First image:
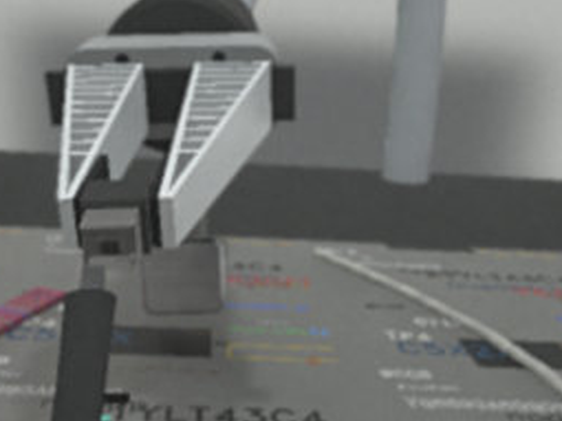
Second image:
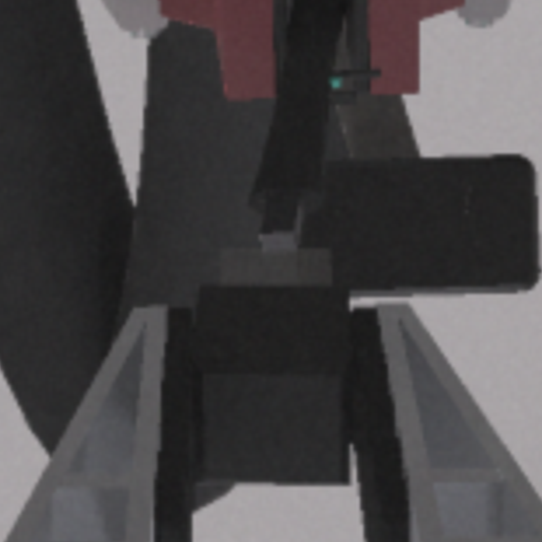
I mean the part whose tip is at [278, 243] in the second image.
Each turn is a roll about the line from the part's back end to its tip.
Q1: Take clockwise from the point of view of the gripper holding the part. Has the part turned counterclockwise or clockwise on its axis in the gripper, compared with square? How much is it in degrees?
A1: Clockwise, 5 degrees
